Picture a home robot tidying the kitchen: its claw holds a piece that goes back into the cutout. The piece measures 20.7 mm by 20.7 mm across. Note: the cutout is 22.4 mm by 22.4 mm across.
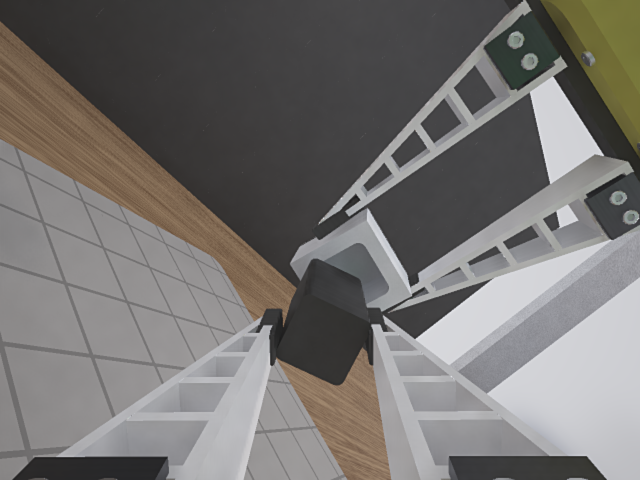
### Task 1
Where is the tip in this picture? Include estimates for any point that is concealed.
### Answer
[325, 292]
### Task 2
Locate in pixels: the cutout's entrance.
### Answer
[350, 279]
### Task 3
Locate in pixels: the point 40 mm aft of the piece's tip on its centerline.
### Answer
[323, 332]
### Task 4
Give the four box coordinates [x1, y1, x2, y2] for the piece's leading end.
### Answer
[288, 256, 363, 328]
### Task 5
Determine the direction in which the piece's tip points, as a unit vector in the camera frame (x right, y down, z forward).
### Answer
[0.02, -0.17, 0.99]
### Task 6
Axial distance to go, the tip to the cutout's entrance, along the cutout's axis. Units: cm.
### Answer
0.2 cm
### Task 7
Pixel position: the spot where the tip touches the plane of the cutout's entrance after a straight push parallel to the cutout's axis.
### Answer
[326, 291]
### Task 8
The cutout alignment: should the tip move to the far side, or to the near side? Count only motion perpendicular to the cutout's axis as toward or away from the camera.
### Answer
Near side
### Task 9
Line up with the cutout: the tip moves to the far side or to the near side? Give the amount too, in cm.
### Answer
Near side, 0.6 cm
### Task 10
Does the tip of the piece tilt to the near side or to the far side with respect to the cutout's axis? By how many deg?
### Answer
Far side, 5°
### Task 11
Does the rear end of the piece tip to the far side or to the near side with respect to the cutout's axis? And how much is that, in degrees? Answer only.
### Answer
Near side, 5°
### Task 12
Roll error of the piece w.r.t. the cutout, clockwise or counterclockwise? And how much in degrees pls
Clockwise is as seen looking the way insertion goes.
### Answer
Counterclockwise, 33°
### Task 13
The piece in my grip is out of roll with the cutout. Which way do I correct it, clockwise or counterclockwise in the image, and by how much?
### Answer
Clockwise, by 33°.
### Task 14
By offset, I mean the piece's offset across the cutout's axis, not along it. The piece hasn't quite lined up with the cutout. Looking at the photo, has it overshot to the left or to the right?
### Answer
It has overshot to the left.
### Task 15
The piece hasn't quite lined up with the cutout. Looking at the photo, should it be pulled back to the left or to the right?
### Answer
It should be pulled back to the right.
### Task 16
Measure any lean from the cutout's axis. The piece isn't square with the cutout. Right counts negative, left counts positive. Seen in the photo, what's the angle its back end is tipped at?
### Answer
-4°
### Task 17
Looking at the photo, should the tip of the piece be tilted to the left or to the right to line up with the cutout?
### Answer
To the right.
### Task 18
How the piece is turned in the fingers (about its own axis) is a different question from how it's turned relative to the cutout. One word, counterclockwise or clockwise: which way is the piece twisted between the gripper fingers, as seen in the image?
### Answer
clockwise
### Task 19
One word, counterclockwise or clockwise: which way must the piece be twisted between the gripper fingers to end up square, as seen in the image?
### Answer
counterclockwise
